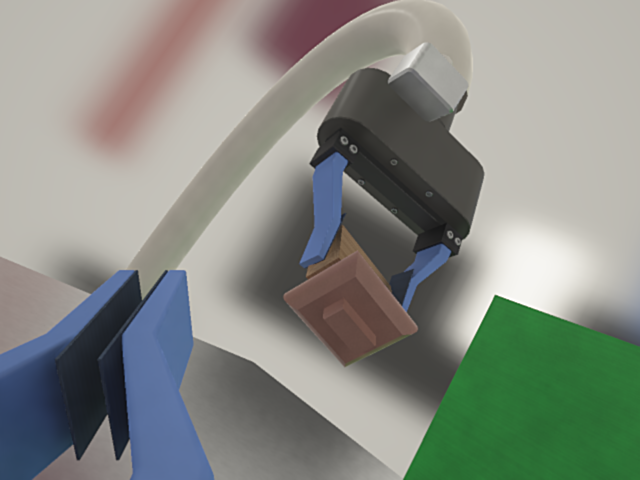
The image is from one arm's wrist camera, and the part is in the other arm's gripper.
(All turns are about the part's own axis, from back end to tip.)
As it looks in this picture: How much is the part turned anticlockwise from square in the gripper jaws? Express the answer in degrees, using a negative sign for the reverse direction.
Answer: -11
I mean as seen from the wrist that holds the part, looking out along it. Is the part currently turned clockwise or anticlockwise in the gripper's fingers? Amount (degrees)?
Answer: anticlockwise, 11°
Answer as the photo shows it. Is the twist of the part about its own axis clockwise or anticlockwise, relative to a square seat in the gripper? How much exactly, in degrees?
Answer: clockwise, 11°
